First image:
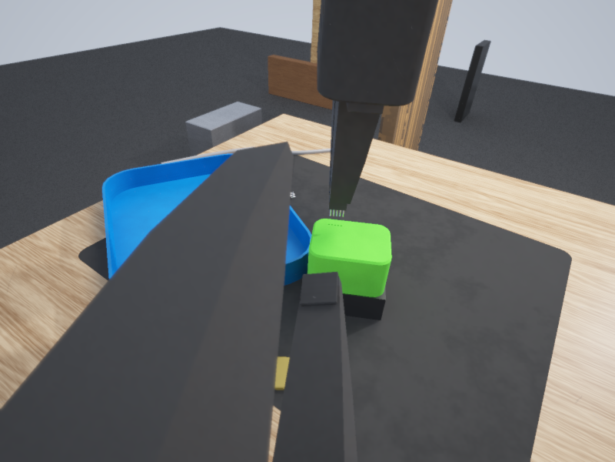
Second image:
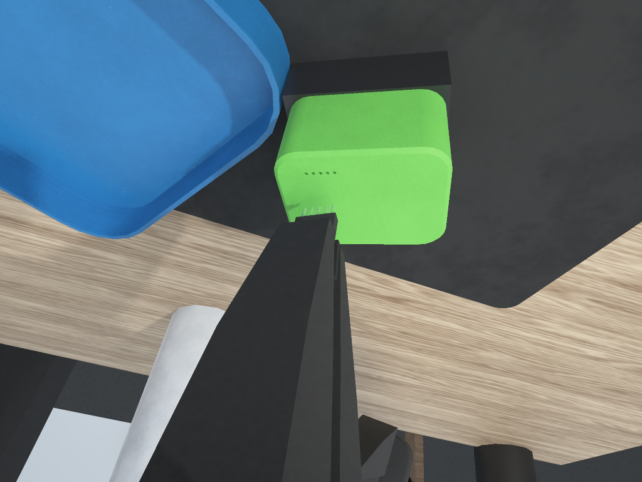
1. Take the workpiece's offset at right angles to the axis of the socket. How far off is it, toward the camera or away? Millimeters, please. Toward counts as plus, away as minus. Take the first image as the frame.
+4.4 mm
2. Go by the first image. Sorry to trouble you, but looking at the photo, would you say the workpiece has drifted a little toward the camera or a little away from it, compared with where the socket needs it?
toward
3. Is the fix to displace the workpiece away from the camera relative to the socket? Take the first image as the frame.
Yes
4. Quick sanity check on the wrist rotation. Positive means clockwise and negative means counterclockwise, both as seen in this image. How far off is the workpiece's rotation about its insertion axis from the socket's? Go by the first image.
-7°
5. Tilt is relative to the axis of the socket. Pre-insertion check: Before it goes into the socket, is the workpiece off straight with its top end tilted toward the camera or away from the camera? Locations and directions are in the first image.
Its top end is tilted 8° away from the camera.
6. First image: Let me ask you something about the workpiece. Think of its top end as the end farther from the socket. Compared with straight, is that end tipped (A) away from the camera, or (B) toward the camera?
A
